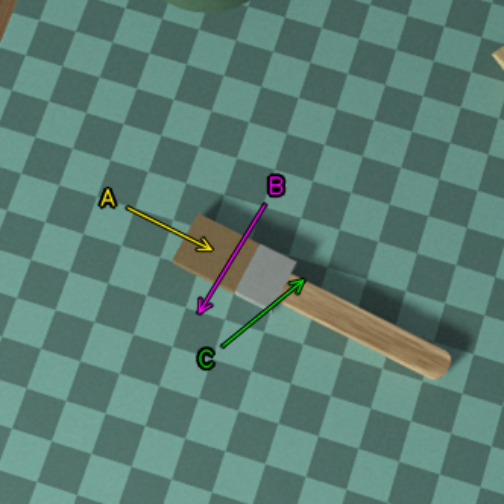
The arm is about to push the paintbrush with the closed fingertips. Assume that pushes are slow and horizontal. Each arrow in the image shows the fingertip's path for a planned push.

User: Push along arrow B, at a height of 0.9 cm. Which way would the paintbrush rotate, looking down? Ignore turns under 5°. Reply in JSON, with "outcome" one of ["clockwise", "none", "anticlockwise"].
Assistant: {"outcome": "anticlockwise"}
